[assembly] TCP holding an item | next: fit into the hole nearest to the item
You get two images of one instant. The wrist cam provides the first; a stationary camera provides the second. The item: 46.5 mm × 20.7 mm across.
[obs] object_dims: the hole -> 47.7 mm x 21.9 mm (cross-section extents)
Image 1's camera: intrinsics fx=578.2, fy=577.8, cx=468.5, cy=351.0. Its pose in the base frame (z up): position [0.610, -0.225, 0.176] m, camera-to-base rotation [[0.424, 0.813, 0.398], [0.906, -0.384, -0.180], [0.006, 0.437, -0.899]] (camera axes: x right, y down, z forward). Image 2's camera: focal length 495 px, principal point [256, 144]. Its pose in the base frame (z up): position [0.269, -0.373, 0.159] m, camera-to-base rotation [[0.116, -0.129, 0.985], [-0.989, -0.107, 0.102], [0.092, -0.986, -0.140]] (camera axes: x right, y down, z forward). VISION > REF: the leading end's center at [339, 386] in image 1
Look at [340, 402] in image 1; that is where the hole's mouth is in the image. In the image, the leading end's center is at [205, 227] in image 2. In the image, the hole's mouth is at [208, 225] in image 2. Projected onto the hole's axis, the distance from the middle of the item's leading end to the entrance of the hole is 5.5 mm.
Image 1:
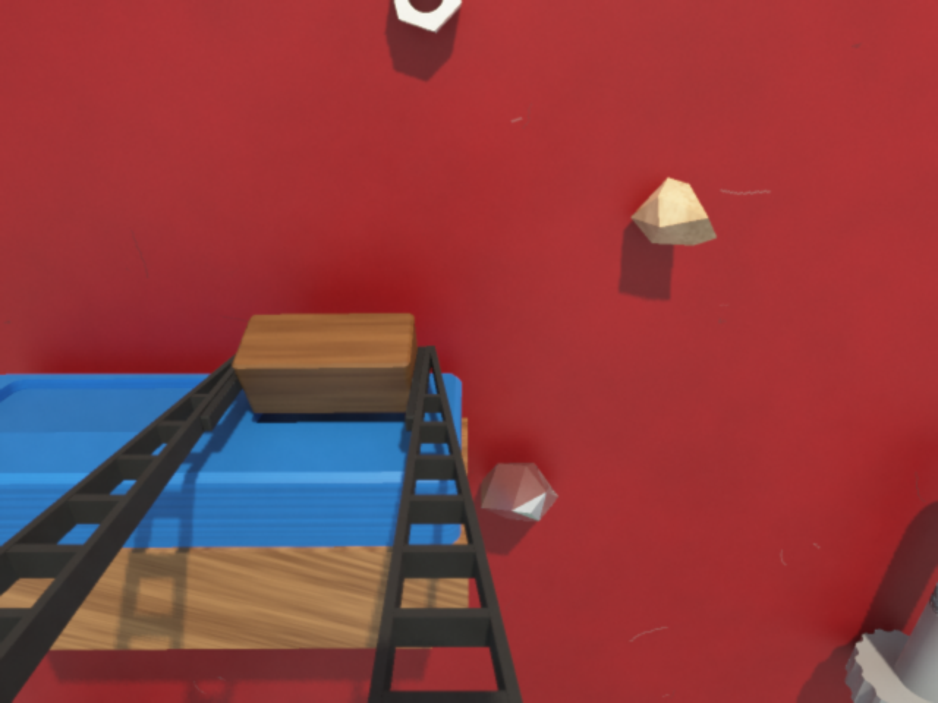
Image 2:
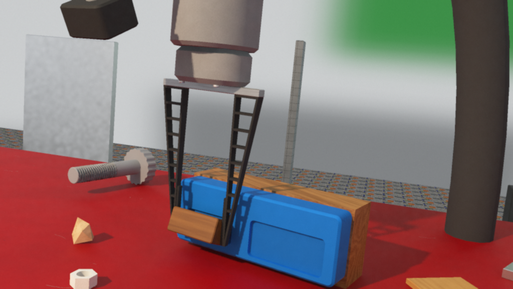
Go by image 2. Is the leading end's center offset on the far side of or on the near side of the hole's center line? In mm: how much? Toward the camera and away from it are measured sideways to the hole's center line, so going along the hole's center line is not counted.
0.1 mm to the far side
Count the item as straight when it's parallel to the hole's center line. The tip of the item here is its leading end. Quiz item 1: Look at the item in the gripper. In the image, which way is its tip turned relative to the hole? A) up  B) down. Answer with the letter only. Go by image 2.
B
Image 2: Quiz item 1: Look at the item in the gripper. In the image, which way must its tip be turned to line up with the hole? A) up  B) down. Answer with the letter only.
A
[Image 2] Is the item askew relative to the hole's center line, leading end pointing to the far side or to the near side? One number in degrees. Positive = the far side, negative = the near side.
11
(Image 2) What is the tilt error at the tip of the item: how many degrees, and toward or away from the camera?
11° away from the camera
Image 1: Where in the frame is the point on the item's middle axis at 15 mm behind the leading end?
[329, 351]
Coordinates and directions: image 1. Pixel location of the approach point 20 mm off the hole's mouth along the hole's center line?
[333, 342]
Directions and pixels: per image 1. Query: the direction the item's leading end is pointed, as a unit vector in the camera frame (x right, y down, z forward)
[0.01, 0.70, 0.72]
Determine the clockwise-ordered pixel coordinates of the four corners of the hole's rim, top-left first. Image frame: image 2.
[188, 207], [232, 219], [230, 245], [186, 231]
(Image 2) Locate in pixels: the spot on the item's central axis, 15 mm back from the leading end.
[195, 225]
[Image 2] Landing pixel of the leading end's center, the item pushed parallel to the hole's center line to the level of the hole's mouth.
[208, 225]
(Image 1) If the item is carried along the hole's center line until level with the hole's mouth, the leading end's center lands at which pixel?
[340, 402]
